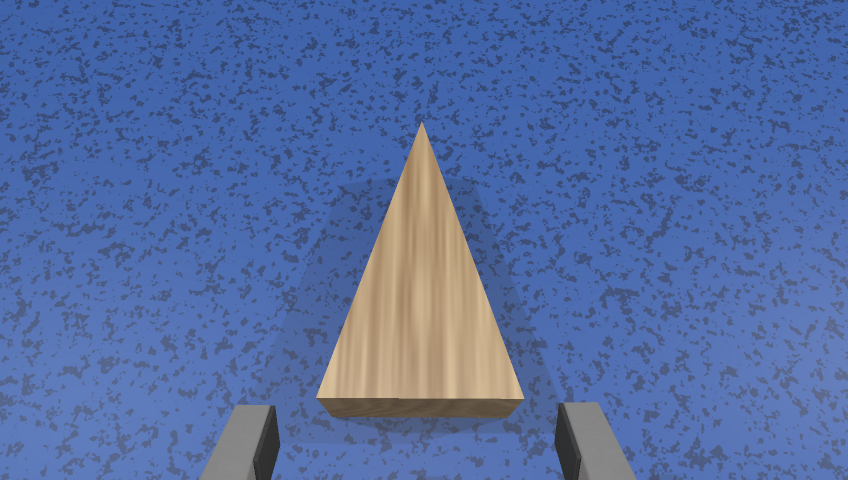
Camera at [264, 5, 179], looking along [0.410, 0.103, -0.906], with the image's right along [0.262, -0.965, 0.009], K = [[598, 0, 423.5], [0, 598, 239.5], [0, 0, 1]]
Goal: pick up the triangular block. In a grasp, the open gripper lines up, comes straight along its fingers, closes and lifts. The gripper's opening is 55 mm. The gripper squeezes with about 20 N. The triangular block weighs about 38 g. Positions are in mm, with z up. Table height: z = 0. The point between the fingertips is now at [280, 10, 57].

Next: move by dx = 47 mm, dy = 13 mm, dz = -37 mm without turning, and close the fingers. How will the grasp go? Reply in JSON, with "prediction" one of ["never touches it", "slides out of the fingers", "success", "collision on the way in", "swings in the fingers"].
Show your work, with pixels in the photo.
Open fingertips: [322, 269] and [513, 267]
Their height above the table: 20 mm
Way in: clear.
The fingers overlap it by 23 mm from their tips.
Width at the pads: 37 mm
Once gripped, the pads press on it about 25° from head-on.
Weight: about 38 g
Center of mass: [420, 310]
The pads can hold that.
Answer: {"prediction": "success"}

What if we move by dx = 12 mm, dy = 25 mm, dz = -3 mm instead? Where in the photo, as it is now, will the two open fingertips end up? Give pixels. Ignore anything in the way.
[193, 339] and [449, 337]

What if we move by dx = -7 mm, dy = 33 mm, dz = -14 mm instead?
[135, 425] and [387, 423]

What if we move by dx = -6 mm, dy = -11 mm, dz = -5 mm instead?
[322, 473] and [598, 470]

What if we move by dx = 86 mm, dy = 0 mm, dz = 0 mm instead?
[399, 90] and [613, 90]

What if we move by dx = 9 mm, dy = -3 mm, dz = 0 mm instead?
[310, 385] and [580, 383]

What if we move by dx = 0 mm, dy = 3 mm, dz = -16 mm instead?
[282, 432] and [529, 430]
